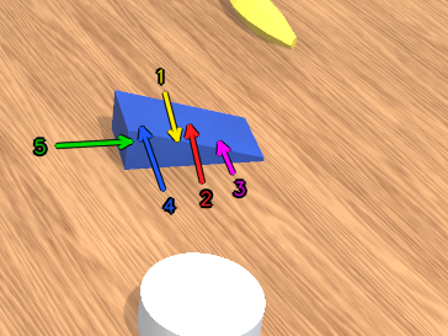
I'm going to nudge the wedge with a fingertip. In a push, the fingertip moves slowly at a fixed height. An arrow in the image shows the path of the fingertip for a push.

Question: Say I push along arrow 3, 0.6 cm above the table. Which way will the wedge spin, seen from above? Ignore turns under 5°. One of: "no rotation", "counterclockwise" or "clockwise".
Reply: counterclockwise
